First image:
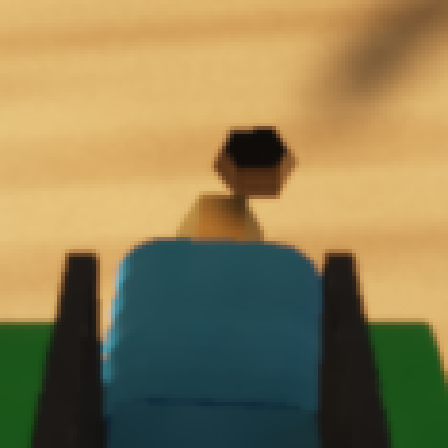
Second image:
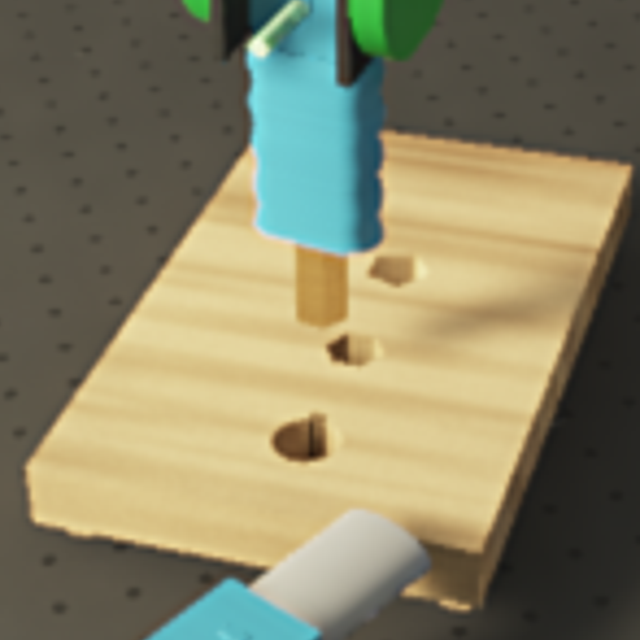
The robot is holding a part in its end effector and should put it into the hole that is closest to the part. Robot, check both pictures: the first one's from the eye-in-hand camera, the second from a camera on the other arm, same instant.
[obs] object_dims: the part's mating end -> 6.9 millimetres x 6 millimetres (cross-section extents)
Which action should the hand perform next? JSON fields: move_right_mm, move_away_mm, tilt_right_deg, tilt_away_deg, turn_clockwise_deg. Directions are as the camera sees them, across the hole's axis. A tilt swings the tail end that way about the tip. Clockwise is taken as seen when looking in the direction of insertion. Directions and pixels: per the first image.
{"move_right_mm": 2.4, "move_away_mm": -3.2, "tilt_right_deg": -1, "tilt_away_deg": -1, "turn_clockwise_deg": -7}
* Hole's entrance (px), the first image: (254, 163)
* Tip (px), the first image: (220, 228)
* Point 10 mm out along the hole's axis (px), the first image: (253, 207)
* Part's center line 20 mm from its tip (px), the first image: (217, 338)
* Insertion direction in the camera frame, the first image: [0.00, -0.48, 0.87]
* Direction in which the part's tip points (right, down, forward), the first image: [-0.02, -0.49, 0.87]
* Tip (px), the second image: (321, 312)
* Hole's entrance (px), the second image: (354, 349)
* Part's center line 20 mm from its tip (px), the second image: (318, 165)
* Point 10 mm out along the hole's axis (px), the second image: (352, 279)
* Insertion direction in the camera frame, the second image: [0.02, 0.85, 0.53]
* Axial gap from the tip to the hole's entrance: 6.7 mm
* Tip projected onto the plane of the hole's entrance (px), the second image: (323, 359)
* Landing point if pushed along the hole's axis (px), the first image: (223, 198)
